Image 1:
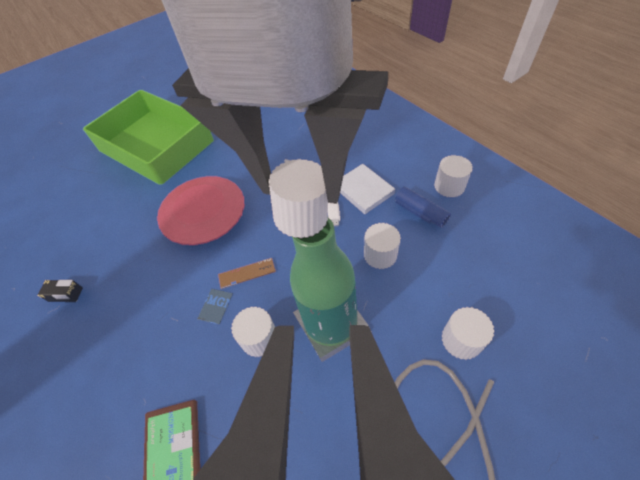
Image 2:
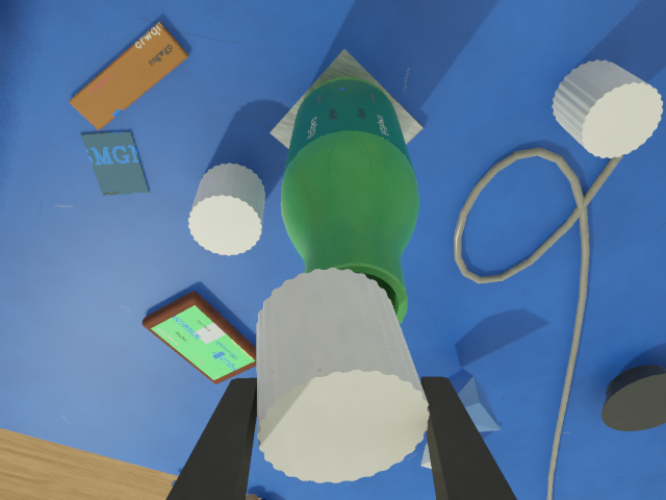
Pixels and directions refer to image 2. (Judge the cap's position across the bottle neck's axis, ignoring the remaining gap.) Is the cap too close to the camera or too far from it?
Too close

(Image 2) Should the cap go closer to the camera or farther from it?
Farther

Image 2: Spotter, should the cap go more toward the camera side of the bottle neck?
No

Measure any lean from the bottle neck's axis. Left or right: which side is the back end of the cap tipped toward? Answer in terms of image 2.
Right

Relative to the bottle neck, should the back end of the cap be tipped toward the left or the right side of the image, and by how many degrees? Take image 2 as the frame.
Toward the left side, 7.8 degrees

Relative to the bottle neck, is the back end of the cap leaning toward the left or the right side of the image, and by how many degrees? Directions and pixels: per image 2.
Toward the right side, 7.8 degrees

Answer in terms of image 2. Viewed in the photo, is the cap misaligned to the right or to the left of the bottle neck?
Left

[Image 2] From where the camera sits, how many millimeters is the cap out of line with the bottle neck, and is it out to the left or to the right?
7 mm, to the left
